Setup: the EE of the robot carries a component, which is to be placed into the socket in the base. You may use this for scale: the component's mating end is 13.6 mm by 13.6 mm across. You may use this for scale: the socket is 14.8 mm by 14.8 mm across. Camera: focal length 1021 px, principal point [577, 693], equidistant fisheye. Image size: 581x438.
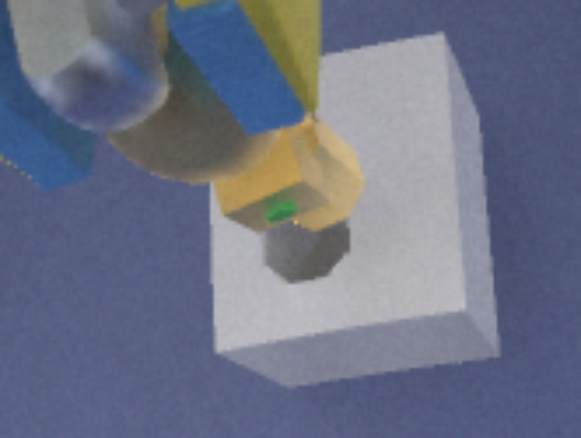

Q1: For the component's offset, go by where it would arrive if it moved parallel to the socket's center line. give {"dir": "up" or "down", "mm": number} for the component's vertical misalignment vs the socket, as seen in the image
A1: {"dir": "up", "mm": 3.9}

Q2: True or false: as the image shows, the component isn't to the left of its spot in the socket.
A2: True

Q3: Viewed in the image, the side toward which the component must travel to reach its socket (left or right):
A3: Left

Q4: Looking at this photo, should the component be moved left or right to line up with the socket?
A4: It should be moved left.

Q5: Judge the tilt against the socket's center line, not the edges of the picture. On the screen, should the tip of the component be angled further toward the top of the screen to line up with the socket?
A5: No

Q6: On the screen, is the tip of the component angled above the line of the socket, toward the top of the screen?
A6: Yes
